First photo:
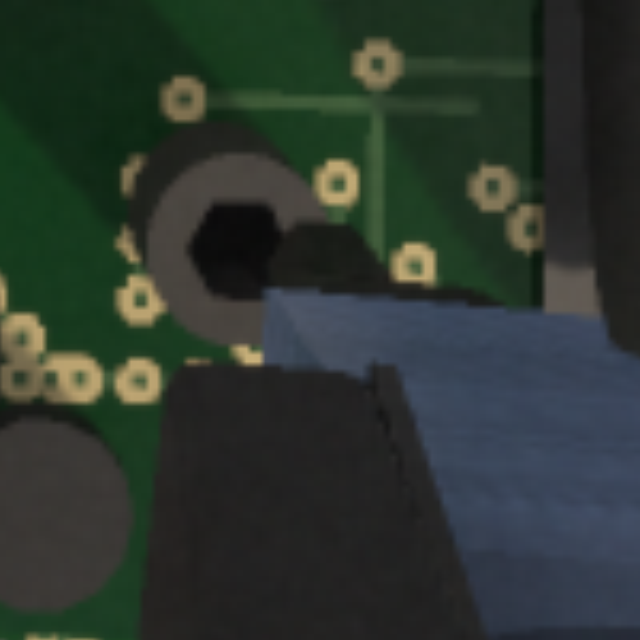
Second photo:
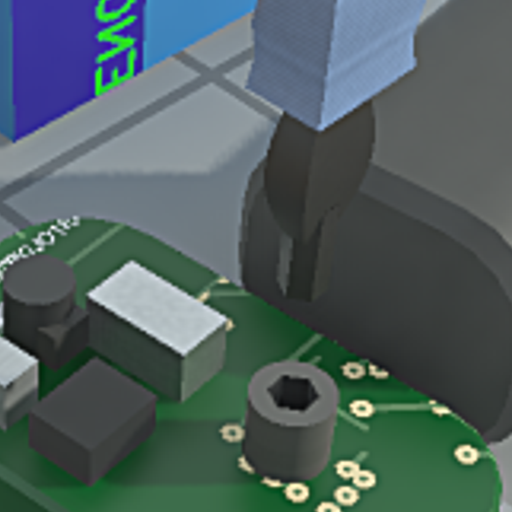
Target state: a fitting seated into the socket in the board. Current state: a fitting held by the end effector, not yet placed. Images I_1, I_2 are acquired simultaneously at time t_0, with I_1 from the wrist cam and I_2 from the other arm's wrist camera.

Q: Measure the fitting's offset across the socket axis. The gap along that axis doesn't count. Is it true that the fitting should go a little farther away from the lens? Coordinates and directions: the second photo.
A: No
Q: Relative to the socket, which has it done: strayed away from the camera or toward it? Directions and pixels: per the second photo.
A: away
